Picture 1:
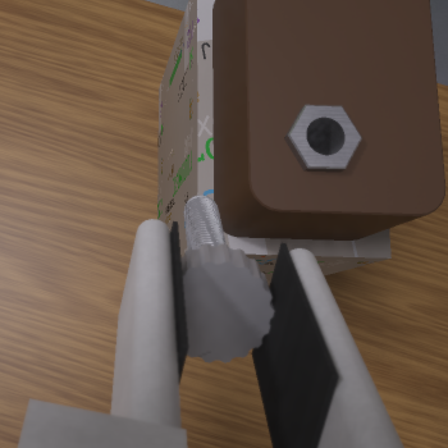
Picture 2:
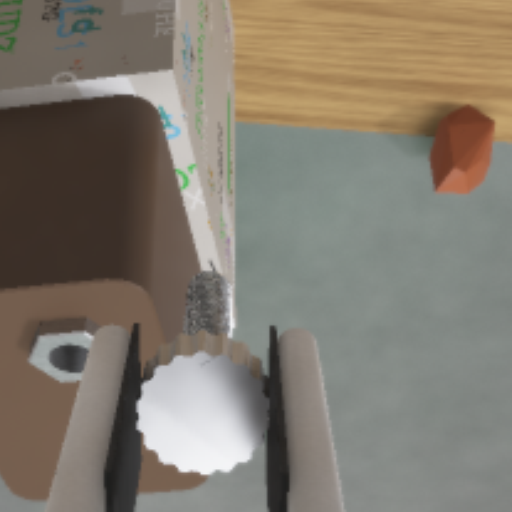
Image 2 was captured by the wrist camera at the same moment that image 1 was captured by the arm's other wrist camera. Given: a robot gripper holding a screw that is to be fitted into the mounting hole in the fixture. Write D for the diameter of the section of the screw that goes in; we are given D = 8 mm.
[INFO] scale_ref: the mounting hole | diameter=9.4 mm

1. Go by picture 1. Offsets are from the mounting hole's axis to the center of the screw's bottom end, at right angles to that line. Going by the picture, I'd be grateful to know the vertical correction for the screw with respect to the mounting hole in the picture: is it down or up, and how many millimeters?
Up, 18.4 mm

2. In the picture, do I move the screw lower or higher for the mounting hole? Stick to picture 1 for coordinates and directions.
Move it higher in the picture.

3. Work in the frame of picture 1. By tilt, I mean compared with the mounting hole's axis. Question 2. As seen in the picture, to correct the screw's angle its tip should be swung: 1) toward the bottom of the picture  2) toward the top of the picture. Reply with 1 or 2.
1

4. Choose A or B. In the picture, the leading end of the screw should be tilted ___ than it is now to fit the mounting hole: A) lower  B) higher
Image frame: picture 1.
A

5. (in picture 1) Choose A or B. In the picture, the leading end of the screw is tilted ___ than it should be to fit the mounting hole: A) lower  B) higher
B

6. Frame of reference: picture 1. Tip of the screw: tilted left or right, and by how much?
Right by 5°

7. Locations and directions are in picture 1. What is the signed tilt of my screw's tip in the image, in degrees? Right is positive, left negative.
5°

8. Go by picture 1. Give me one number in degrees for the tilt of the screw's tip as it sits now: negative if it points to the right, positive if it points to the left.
-5°

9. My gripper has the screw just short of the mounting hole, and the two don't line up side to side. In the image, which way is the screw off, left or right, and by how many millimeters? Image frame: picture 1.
Left, 30.7 mm
